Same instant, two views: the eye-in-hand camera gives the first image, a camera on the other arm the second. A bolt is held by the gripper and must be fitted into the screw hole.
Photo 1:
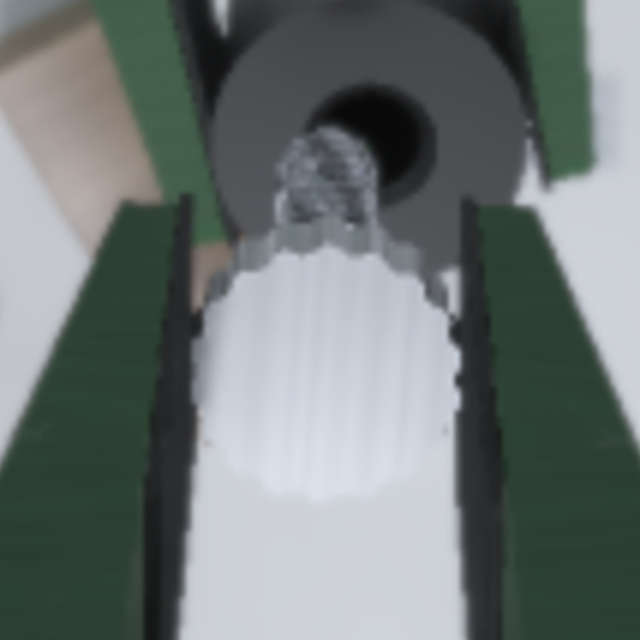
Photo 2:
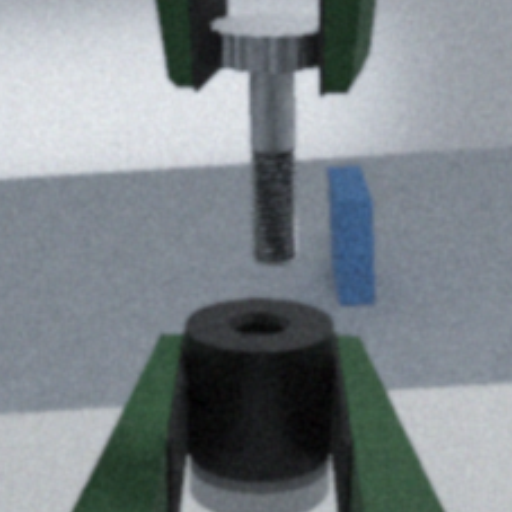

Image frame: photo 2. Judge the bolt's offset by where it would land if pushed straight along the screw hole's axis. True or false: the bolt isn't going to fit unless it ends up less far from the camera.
False
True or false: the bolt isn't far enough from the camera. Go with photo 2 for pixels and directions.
True
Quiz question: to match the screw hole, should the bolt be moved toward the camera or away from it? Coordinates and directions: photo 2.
Away from it
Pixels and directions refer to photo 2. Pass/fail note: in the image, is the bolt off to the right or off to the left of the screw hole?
Off to the right
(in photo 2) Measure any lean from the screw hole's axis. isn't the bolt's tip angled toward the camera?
no
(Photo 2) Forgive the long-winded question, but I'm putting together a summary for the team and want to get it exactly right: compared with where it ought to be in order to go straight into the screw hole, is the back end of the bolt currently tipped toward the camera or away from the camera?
Toward
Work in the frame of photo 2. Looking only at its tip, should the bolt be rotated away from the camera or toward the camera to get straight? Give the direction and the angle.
Toward the camera, 3°
